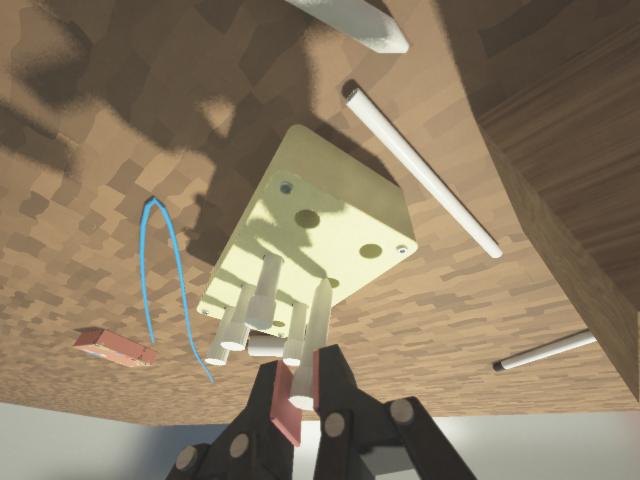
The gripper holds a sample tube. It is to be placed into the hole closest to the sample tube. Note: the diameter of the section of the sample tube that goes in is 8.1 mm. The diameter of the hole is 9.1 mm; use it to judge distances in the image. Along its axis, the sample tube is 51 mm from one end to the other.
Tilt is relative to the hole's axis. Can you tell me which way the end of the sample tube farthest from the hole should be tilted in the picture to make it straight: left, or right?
Right
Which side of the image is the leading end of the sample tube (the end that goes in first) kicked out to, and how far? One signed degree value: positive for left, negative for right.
-4°
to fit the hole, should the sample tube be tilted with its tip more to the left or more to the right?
left
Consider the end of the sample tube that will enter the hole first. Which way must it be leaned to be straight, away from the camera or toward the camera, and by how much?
Toward the camera, 9°
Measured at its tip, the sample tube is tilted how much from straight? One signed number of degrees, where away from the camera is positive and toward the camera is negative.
+9°
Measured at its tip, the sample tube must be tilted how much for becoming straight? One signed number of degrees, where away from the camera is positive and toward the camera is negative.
-9°
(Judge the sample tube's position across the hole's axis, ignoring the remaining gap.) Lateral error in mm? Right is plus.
-1.8 mm
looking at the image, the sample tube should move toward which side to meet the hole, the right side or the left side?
the right side
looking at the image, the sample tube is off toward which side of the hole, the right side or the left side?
the left side
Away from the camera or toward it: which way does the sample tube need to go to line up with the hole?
away
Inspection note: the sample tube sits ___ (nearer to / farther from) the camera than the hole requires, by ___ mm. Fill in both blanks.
Nearer to, 3.6 mm
